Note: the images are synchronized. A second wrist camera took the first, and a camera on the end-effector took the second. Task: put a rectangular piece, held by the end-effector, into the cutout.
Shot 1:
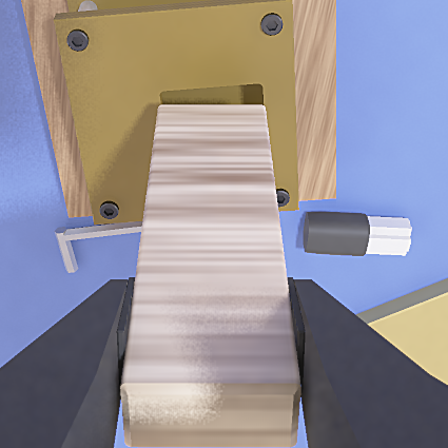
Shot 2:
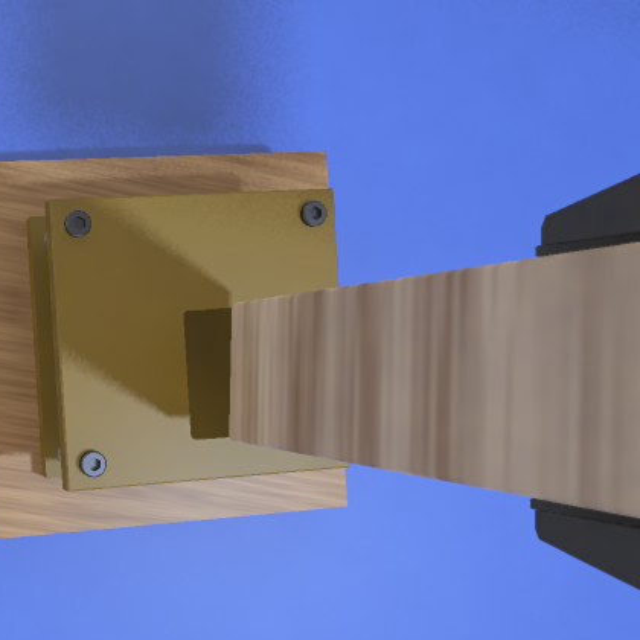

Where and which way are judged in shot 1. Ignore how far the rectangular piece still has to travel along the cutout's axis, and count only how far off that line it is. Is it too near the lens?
Yes

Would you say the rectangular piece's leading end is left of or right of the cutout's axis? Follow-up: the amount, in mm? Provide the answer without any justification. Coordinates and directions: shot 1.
0 mm

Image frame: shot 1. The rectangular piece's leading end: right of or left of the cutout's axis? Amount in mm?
0 mm

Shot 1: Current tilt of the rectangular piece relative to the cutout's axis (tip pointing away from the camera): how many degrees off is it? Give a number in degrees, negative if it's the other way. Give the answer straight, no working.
2

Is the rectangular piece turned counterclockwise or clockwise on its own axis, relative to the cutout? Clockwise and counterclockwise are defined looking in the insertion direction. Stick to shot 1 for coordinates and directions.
clockwise

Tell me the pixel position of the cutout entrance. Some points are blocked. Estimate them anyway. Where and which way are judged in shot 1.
(213, 111)

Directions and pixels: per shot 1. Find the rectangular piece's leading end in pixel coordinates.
(211, 127)

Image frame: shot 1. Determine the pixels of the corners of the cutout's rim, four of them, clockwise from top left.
(159, 91), (262, 83), (265, 130), (165, 137)

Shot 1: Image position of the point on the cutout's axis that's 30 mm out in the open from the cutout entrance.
(213, 166)

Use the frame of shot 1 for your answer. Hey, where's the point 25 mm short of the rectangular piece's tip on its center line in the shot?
(211, 173)

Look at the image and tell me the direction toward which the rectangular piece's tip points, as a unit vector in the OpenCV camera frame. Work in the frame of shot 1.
[0.00, -0.54, 0.84]

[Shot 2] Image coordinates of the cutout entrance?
(218, 373)

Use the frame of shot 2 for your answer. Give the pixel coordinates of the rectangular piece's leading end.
(259, 372)

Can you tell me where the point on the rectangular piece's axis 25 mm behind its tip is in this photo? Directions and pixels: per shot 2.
(329, 373)

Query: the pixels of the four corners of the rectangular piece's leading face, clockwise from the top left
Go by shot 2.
(234, 308), (287, 310), (284, 435), (231, 435)

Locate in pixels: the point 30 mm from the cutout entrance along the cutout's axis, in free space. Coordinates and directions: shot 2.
(284, 374)

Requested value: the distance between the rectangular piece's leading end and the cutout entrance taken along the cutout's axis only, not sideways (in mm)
14

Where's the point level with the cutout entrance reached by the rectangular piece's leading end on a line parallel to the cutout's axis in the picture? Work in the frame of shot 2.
(229, 371)

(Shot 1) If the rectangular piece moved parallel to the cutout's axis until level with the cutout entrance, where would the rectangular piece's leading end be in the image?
(211, 102)
